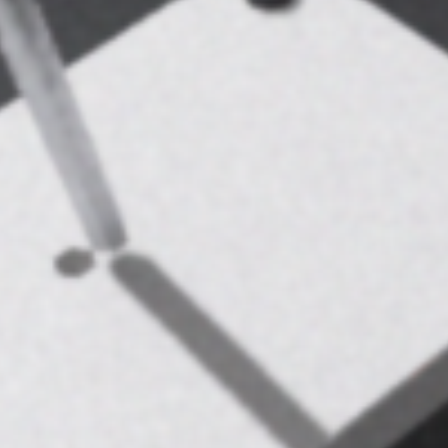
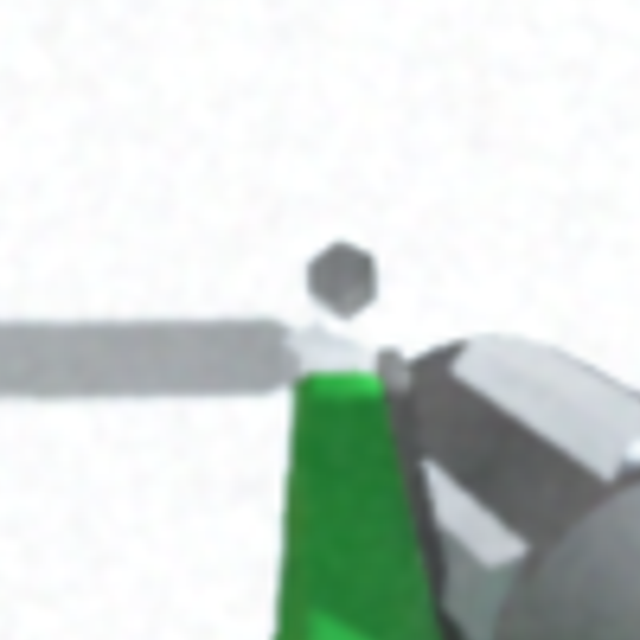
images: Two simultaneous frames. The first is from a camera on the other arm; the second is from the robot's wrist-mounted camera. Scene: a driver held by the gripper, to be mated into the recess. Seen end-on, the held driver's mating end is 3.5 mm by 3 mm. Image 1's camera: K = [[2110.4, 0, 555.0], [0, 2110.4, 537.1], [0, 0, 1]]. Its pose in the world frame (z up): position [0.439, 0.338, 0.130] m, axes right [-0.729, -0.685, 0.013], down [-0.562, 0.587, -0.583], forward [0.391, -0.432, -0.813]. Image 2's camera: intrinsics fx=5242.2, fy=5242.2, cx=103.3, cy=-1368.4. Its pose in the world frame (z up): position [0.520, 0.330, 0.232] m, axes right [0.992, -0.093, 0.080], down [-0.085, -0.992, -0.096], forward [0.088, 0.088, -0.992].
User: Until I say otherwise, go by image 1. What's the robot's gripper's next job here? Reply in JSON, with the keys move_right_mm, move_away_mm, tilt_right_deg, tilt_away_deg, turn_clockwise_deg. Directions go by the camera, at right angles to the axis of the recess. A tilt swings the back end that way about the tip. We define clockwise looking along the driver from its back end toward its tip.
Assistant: {"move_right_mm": -3.1, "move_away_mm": 0.0, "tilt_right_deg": 7, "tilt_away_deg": 5, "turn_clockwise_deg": -5}

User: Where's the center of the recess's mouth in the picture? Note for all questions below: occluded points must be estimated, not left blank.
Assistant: x=74, y=262

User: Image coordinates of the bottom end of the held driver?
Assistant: x=110, y=239

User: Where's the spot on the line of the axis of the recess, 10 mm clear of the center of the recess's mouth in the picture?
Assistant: x=51, y=171

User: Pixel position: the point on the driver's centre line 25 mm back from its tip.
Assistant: x=14, y=16

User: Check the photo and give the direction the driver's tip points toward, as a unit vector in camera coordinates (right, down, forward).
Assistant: [0.08, 0.49, 0.87]

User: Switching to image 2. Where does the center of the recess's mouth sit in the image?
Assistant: x=342, y=280

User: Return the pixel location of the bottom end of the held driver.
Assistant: x=317, y=360

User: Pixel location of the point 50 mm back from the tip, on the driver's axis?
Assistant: x=465, y=486

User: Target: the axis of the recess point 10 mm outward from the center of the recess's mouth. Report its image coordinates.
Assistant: x=373, y=334

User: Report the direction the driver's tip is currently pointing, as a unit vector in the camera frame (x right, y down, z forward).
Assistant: [-0.06, 0.24, 0.97]

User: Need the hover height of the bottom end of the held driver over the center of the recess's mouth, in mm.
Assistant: 2 mm

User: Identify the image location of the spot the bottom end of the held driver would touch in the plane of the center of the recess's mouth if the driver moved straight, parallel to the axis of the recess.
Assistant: x=312, y=350

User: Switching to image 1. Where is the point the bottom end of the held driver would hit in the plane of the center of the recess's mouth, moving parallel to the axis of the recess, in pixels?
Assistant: x=113, y=254
